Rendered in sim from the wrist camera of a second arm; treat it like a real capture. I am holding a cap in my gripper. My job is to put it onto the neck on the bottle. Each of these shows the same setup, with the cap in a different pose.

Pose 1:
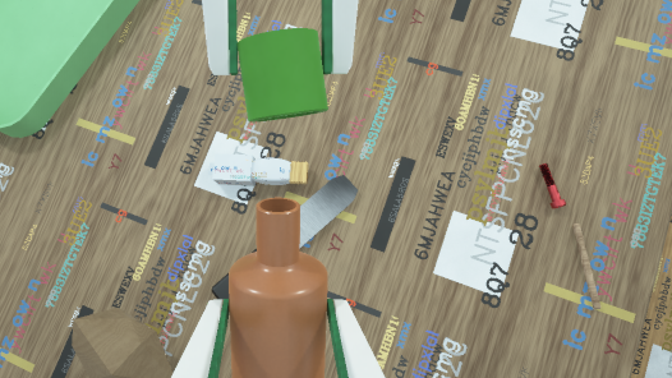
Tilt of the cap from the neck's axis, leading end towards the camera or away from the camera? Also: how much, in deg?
14 degrees towards
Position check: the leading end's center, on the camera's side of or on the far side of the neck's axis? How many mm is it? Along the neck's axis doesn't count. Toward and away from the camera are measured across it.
24 mm to the camera's side
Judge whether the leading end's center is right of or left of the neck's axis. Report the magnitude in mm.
2 mm right
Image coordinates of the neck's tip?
[278, 205]

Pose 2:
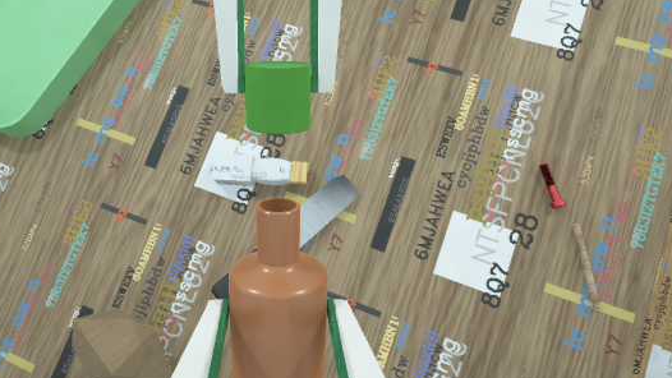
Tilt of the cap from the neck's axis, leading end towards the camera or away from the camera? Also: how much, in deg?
0 degrees
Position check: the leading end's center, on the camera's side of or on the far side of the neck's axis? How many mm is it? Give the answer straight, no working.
0 mm
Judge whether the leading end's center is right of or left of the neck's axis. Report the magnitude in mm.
0 mm
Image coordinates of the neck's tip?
[278, 205]

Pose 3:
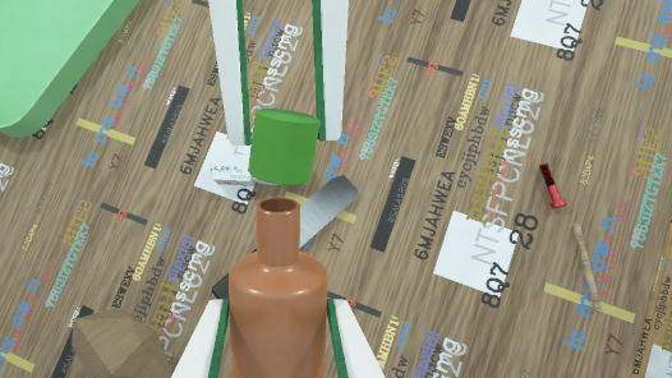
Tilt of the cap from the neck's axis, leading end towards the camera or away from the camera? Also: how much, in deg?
1 degree towards
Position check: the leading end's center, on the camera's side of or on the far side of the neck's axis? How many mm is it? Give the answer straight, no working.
2 mm to the camera's side
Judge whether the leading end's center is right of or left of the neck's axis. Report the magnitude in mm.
0 mm
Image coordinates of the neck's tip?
[278, 205]

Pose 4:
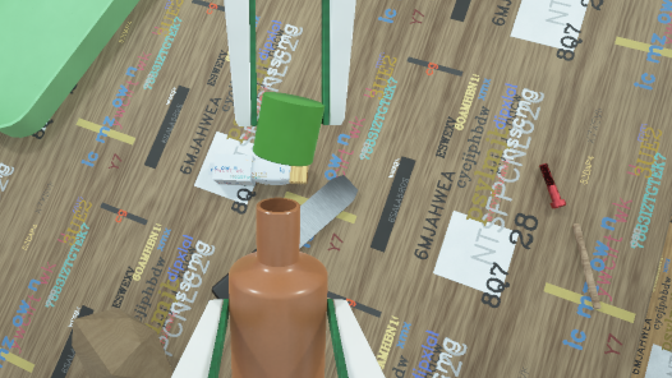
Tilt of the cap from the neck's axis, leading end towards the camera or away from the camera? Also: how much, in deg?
2 degrees towards
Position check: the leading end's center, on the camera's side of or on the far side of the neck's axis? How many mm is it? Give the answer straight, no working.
4 mm to the far side
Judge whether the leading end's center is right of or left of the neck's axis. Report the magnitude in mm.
1 mm right
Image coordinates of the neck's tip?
[278, 205]
